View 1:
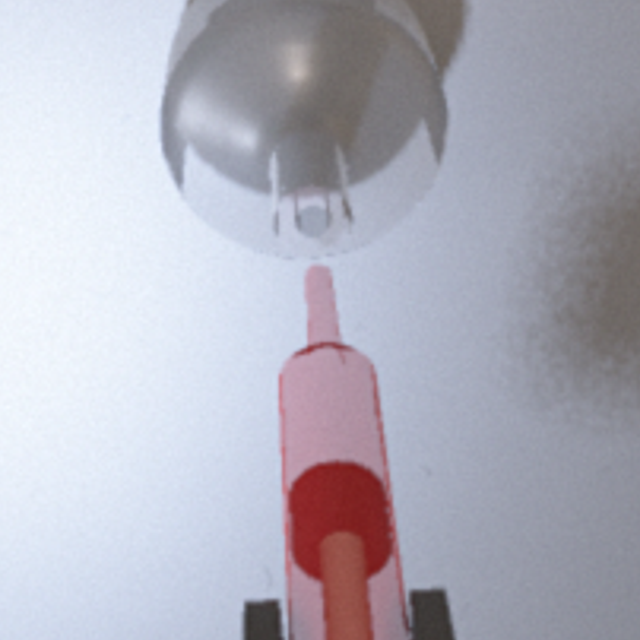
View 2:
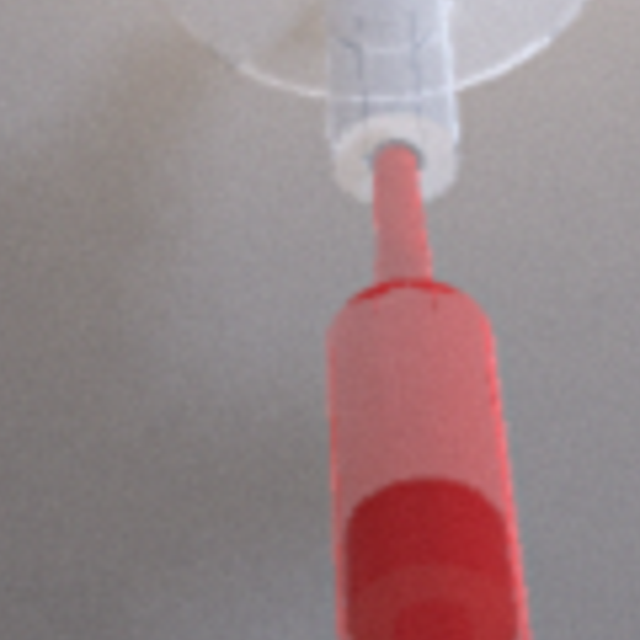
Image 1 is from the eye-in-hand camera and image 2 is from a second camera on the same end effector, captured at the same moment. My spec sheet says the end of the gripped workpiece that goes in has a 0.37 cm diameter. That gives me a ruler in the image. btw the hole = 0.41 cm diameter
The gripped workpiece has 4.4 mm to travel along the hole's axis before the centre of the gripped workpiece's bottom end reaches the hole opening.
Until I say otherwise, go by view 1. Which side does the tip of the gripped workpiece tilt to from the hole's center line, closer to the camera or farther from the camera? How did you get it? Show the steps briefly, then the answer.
If it were straight, the gripped workpiece would be seen about 30° from end-on
It's seen about 38° from end-on
Its rear end leans 38 - 30 = 8° farther from the camera, so its tip points closer to the camera
Final answer: closer
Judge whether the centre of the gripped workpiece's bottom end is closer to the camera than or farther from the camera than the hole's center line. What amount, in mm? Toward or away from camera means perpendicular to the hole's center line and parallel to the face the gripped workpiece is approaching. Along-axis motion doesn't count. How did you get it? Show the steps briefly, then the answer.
View 1: tip at (318, 274), hole at (313, 221)
View 2: tip at (394, 163), hole at (395, 160)
Let g be the gap along the axis, d the offset away from view 1's camera, and s the offset to the right in view 1
s ≈ 0.0 mm
In view 1 it looks 5.9 mm out along the axis: 0.47 g + 0.88 d = 5.9
In view 2 it looks 0.2 mm out along the axis: 0.72 g - 0.69 d + 0.02 s = 0.2
Solving: g = 4.4 mm, d = 4.3 mm
Final answer: 4.3 mm farther
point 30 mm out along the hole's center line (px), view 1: (328, 371)
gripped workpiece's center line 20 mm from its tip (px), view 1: (329, 399)
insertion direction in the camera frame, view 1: [0.00, -0.31, 0.95]
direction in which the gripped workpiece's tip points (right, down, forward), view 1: [0.00, -0.44, 0.90]
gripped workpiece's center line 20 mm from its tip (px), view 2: (411, 374)
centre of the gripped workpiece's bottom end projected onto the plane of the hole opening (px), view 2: (391, 116)
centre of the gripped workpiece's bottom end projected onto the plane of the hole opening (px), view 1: (316, 255)
